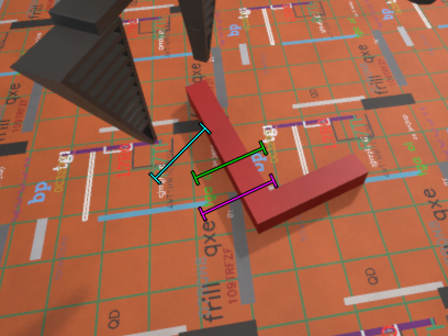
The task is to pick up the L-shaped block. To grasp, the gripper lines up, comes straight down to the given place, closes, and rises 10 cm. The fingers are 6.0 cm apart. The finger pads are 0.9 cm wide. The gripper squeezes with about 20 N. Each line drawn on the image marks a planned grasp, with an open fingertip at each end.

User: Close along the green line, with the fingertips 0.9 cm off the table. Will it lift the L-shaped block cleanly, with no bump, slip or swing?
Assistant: Yes
